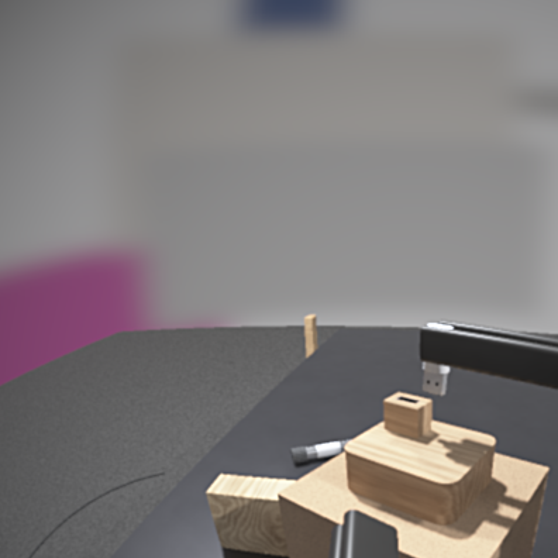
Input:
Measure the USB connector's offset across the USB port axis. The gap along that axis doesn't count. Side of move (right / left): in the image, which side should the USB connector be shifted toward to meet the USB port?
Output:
Left

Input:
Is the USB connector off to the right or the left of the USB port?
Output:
It's off to the right.

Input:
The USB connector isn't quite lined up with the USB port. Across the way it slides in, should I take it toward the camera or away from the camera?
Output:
away

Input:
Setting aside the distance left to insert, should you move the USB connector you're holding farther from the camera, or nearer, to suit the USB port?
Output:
Farther

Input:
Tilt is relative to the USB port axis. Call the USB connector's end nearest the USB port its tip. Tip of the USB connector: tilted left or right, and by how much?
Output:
Left by 4°
